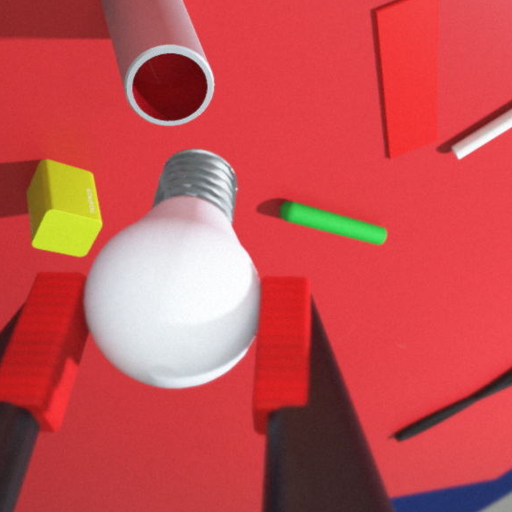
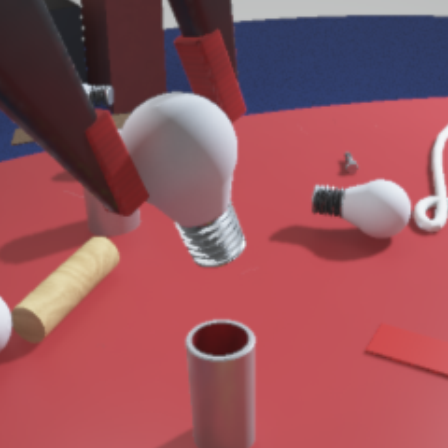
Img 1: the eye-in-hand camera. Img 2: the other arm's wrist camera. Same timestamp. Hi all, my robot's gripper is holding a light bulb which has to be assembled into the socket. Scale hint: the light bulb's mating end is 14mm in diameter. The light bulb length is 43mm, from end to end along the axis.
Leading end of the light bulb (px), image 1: (200, 178)
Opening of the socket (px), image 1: (170, 88)
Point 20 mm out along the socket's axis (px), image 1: (191, 150)
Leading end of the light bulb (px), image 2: (219, 250)
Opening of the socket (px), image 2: (220, 338)
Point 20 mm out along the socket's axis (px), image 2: (217, 274)
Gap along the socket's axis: 27.3 mm
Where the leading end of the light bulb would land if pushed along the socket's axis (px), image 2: (222, 339)
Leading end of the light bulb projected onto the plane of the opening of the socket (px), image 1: (171, 92)
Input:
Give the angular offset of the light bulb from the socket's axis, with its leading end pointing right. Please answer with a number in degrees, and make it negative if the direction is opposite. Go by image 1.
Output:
18.0
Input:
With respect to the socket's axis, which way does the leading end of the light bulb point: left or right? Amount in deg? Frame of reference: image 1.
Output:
18.0 degrees right
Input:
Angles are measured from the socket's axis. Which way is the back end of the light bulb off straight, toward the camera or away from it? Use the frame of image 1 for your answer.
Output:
Toward the camera, by 7.5°.
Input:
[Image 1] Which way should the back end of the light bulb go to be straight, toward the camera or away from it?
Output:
Away from the camera, by 7.5°.
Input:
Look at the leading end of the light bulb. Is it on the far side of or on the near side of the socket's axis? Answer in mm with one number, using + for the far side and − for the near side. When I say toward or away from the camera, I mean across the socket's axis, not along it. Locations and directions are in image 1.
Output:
0.8
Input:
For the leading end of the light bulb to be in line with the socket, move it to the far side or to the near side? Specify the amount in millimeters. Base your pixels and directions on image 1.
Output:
0.8 mm to the near side
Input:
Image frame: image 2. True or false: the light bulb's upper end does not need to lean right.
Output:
false
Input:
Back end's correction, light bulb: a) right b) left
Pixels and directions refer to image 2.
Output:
a
